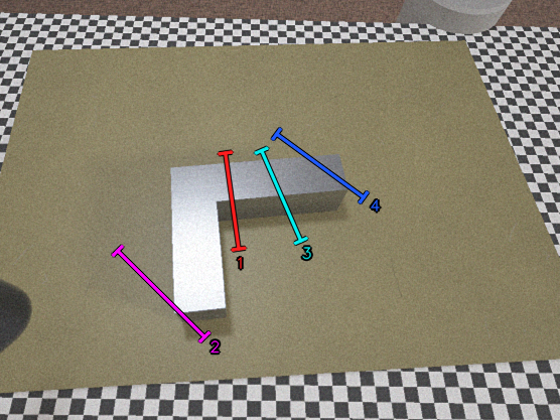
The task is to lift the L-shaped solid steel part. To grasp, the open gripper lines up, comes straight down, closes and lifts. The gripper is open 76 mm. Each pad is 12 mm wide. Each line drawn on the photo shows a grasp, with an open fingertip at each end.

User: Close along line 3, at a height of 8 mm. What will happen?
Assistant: It swings in the fingers, since they grip too far from its center of mass.
